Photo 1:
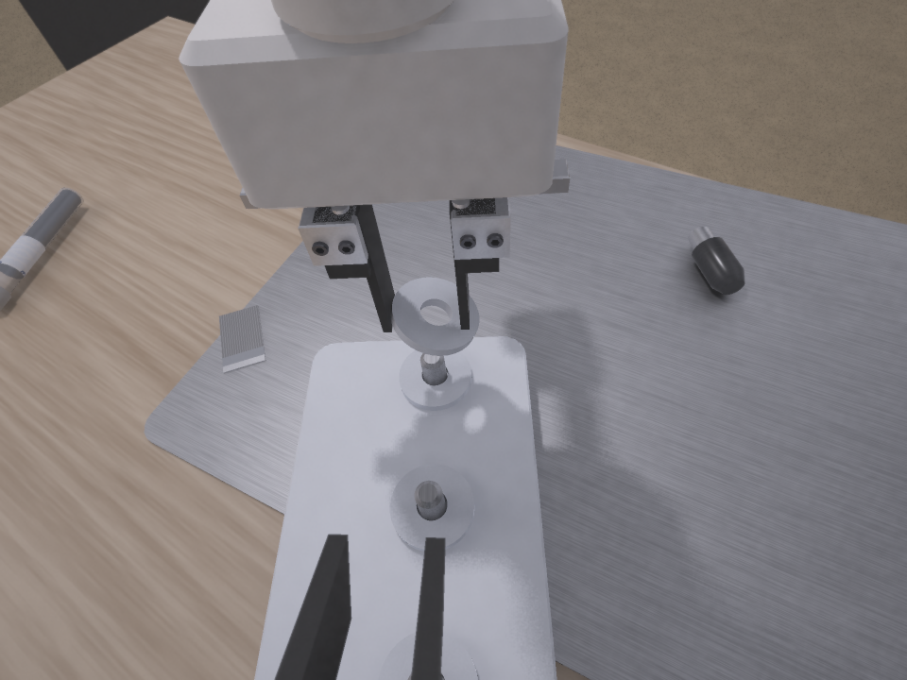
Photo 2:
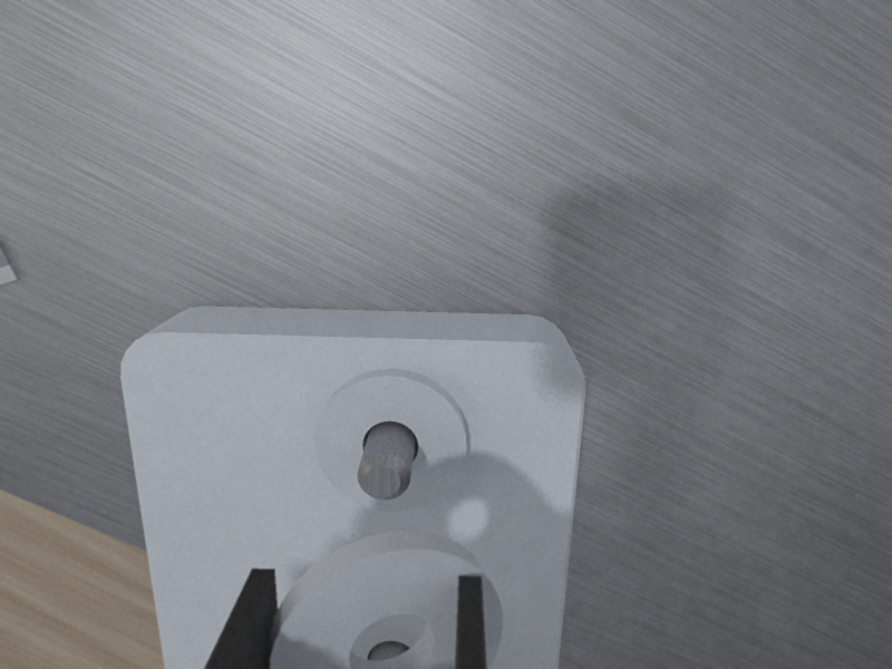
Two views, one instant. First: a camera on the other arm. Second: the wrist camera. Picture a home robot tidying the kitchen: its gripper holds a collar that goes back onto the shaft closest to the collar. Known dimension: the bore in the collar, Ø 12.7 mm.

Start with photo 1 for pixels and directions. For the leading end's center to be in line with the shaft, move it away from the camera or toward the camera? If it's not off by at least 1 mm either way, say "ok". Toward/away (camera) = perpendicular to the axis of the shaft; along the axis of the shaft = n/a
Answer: away

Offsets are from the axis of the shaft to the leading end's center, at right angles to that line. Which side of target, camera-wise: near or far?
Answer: Near.

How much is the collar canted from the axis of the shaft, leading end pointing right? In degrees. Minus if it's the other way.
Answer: -18

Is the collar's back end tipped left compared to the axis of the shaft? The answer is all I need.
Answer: no

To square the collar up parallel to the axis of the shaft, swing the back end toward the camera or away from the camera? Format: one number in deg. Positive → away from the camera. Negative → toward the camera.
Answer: 4

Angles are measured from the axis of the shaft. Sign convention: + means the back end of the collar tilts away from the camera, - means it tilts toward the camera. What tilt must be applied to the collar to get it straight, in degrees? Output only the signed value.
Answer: +4
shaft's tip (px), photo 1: [431, 357]
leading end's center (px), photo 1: [434, 318]
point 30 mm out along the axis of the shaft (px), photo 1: [424, 317]
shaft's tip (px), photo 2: [382, 481]
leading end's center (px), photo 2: [386, 627]
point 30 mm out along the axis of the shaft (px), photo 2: [360, 584]
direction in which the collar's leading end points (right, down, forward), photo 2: [-0.29, -0.31, 0.91]
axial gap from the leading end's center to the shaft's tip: 0.0341 m
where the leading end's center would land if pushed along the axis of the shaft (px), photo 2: [405, 500]
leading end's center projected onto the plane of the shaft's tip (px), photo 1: [441, 364]
